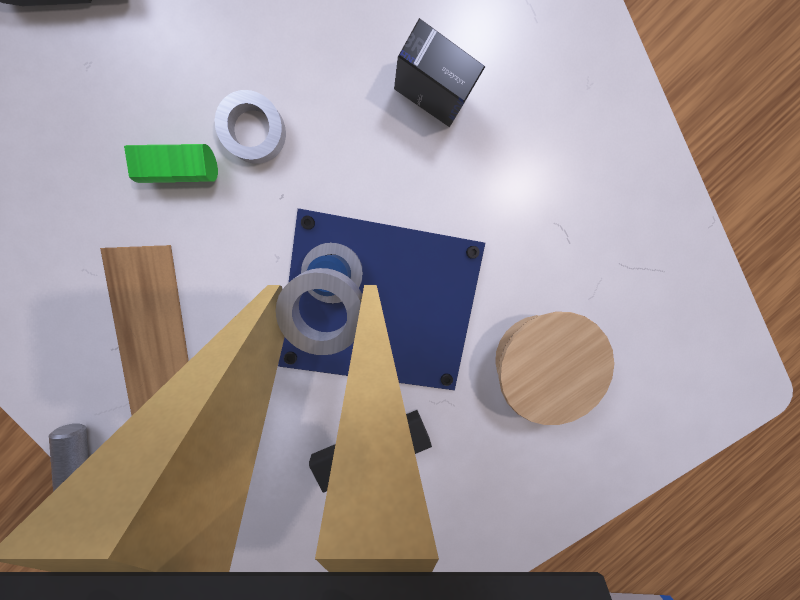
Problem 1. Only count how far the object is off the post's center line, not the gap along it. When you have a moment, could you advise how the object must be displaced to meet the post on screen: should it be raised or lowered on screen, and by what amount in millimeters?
Raised, 8.6 mm
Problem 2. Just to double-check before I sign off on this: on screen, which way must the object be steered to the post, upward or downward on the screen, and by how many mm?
Upward, 8.6 mm
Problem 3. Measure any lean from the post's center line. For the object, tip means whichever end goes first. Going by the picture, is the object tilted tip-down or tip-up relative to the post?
tip-up
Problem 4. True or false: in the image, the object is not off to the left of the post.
True
